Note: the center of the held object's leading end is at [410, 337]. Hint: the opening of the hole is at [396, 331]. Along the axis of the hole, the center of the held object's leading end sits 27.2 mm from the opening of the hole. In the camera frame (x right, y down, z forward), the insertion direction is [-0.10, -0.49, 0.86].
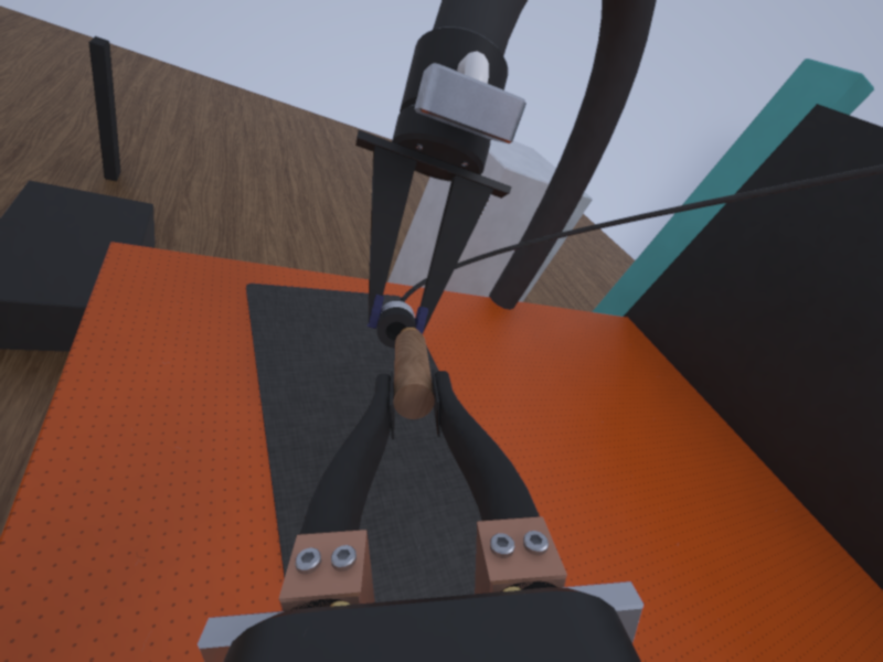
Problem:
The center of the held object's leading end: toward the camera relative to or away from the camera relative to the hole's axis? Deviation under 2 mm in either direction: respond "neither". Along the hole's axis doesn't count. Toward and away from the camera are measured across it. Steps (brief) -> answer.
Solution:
Leading end at [410, 337], hole at [396, 331]
Gap along the axis ≈ 27.2 mm
Pushed straight in, it lands at [408, 318]
Its miss has a component of 12.2 px toward the camera
Scale that way ≈ 1.24 px/mm
Offset = 12.2 / 1.24 = 9.8 mm
So: toward

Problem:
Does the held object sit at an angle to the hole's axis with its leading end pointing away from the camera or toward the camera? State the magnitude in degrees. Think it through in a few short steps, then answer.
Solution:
If it were straight, the held object would be seen about 29° from end-on
It's seen about 22° from end-on
Its rear end leans 29 - 22 = 7° toward the camera, so its leading end points away from the camera
So: away, 7°

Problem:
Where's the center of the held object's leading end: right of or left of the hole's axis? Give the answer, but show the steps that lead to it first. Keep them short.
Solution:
Leading end at [410, 337], hole at [396, 331]
Gap along the axis ≈ 27.2 mm
Pushed straight in, it lands at [408, 318]
Its miss has a component of 12.5 px right
Scale that way ≈ 1.4 px/mm
Offset = 12.5 / 1.4 = 8.9 mm
So: right

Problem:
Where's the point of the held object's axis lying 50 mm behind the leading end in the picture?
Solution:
[412, 371]

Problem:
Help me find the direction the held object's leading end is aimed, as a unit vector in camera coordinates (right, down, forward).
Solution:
[-0.07, -0.38, 0.92]

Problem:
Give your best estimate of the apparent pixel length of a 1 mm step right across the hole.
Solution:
1.4
